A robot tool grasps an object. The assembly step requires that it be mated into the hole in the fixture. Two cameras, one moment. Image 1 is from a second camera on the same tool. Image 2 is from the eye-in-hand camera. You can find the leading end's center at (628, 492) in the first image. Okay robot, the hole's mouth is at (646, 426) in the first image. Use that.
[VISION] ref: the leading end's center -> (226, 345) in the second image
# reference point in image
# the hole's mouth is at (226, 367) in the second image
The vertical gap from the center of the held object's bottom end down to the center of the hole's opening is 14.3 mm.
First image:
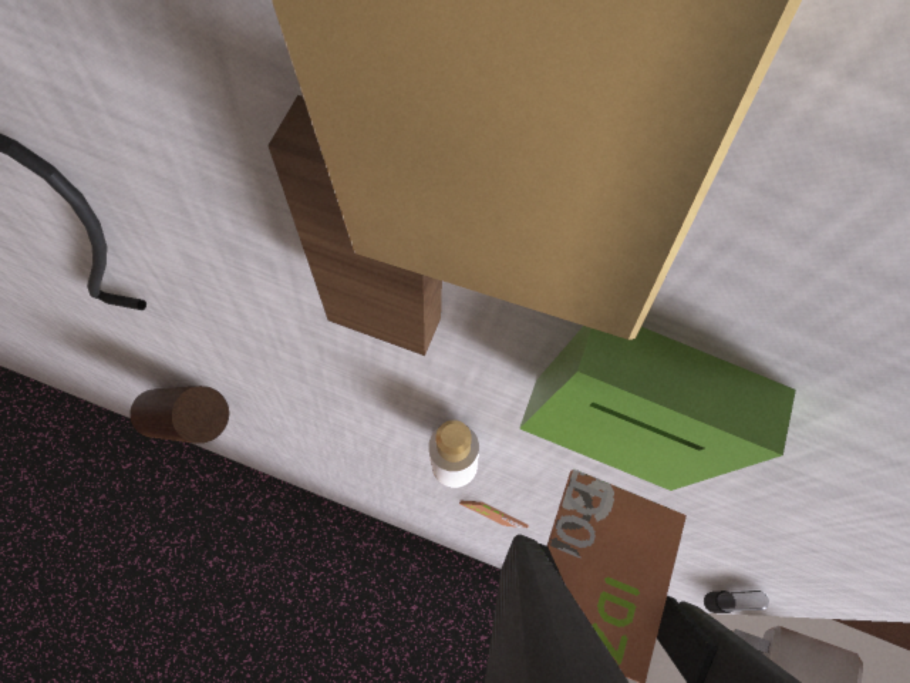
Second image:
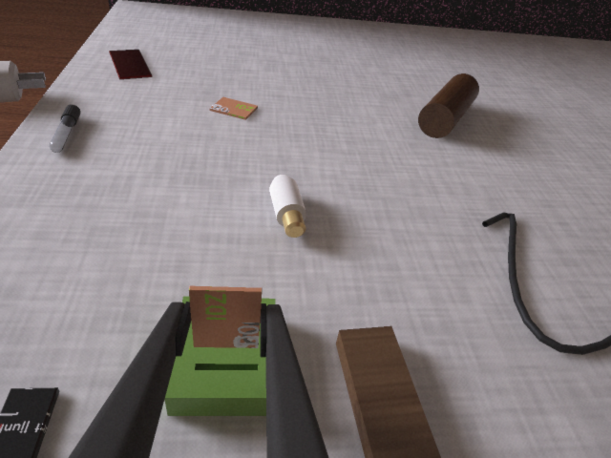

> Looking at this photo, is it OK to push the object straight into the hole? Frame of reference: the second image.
Yes. It's lined up and straight, so guide it straight in.
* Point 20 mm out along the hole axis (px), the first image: (620, 519)
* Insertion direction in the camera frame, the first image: [0.35, -0.86, 0.36]
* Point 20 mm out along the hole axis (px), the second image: (226, 336)
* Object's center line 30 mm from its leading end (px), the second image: (225, 292)
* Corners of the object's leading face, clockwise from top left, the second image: (194, 342), (258, 343), (258, 348), (193, 347)
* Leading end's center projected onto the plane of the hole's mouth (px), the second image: (226, 366)
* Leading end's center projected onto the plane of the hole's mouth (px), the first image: (646, 426)
